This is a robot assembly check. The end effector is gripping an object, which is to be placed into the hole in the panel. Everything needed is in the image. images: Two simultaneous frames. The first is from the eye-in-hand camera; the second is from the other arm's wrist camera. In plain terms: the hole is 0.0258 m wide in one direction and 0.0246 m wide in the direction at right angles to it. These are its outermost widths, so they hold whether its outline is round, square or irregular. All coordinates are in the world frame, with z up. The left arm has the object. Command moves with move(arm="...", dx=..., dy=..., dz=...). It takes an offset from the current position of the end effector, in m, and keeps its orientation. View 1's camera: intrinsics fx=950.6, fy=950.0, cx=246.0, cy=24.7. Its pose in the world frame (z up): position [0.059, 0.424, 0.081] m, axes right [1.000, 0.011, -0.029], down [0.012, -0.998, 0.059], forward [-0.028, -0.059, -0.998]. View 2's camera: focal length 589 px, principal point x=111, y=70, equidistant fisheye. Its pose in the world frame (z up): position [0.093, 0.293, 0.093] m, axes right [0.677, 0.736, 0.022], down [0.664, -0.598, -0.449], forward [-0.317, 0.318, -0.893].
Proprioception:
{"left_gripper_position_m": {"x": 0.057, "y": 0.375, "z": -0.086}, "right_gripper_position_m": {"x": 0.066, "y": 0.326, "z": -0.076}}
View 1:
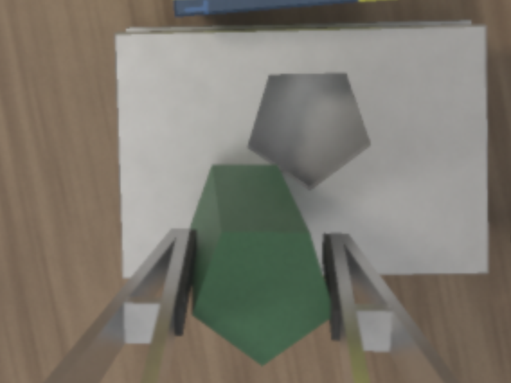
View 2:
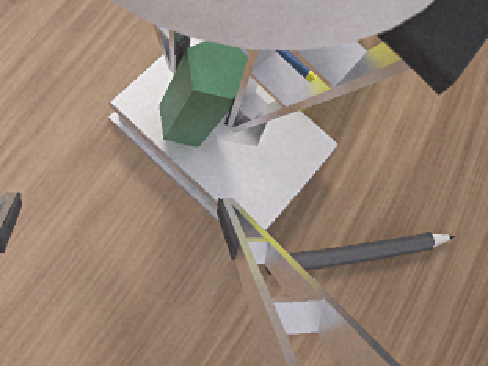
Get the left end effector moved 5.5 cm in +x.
move(arm="left", dx=0.055, dy=0.000, dz=0.000)
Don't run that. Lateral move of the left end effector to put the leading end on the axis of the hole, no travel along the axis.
move(arm="left", dx=0.013, dy=0.017, dz=0.000)
